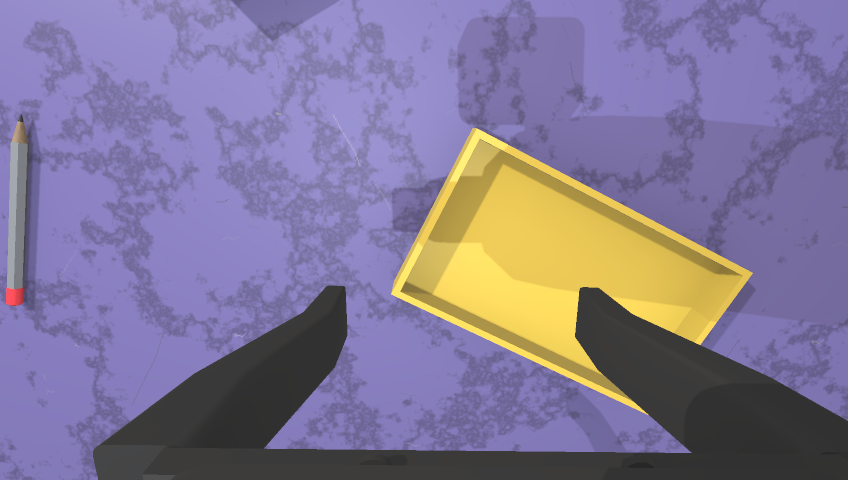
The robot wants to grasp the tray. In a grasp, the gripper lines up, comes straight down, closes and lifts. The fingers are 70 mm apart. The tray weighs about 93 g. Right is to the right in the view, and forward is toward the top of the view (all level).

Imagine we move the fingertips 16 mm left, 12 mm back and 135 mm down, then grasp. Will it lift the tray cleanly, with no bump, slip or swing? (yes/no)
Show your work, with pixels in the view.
Open fingertips: (361, 237) and (477, 238)
Their height above the table: 11 mm
Way in: clear.
The fingers overlap it by 12 mm from their tips.
Width at the pads: 11 mm
Once gripped, the pads press on it head-on.
Weight: about 93 g
Center of mass: (562, 274), 90 mm horizontally from the middle of where it's gripped
The pads can hold that.
Answer: yes

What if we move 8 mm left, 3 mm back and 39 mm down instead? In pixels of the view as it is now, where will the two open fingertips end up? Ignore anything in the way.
(345, 278) and (524, 279)

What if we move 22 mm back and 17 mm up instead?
(339, 409) and (589, 412)

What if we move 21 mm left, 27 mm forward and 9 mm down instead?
(278, 217) and (505, 218)

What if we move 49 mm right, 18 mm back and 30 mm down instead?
(491, 322) and (677, 324)
